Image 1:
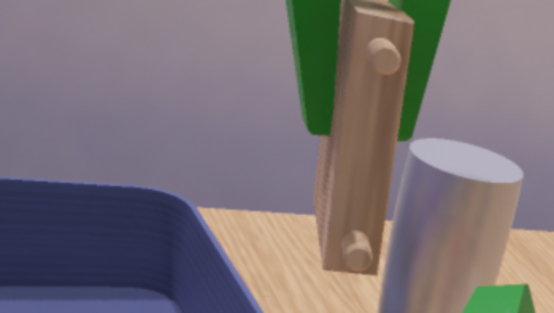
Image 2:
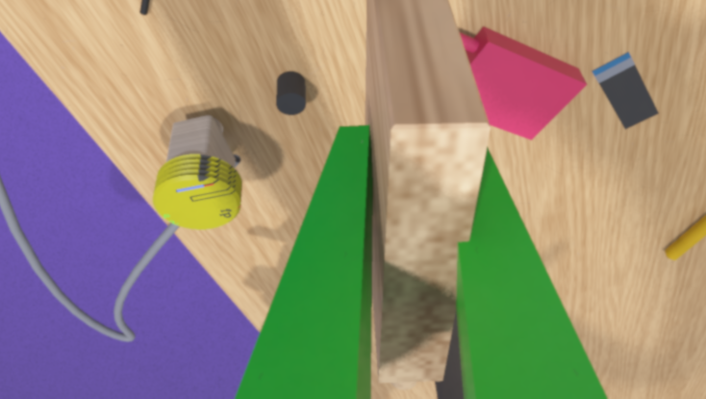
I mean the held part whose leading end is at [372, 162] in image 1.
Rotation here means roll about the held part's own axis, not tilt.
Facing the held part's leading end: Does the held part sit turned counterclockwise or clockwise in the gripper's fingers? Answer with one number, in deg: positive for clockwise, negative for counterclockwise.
+4
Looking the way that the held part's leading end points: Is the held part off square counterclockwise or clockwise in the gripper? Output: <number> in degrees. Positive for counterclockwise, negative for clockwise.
+4
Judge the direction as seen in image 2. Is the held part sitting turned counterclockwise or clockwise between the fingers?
counterclockwise
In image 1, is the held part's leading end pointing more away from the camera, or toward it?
toward
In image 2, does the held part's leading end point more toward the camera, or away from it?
away
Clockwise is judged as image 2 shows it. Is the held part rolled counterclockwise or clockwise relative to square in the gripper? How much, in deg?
4 deg counterclockwise
